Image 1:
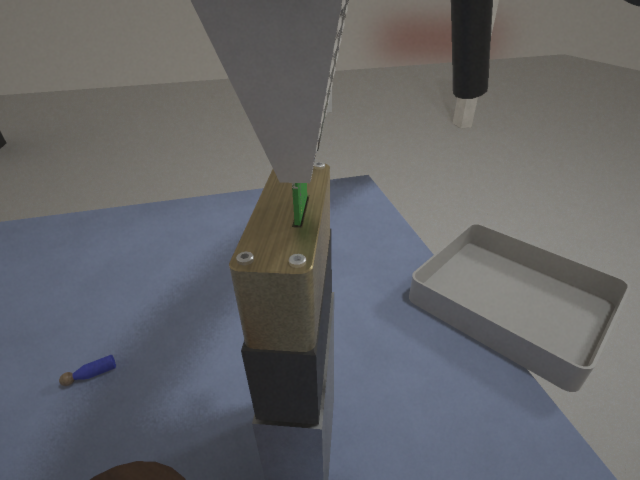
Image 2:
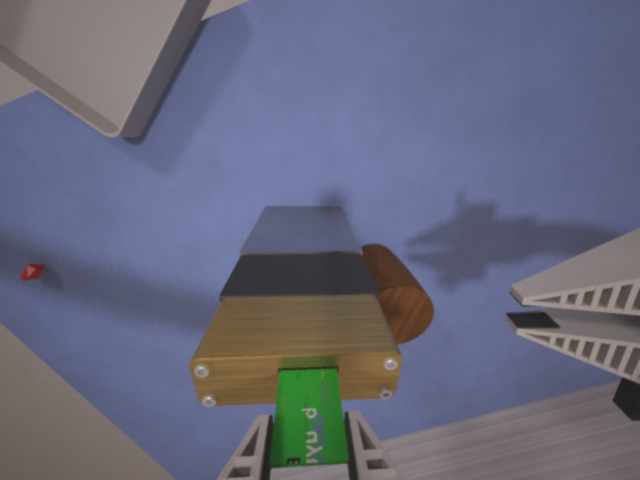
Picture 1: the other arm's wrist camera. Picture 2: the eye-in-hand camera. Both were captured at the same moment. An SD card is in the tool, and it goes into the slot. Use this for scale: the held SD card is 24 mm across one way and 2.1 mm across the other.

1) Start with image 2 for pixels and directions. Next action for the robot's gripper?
It's lined up and straight, so slide it straight in.
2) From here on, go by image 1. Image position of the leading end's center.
(301, 209)
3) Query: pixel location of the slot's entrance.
(301, 210)
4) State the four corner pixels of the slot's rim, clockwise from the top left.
(301, 195), (308, 195), (301, 226), (293, 226)
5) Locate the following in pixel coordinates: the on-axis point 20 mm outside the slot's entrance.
(299, 165)
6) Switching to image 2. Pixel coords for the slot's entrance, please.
(308, 370)
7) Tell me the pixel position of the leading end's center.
(308, 371)
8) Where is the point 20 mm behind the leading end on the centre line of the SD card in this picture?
(309, 421)
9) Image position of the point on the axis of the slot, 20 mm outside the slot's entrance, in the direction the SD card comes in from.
(309, 421)
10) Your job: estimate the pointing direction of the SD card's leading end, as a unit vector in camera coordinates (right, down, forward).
[-0.05, -0.39, 0.92]
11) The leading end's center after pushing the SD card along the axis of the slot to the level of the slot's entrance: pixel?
(308, 370)
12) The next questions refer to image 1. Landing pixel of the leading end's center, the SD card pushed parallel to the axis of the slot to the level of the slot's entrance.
(301, 210)
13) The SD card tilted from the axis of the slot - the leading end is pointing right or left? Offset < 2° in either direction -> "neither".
neither
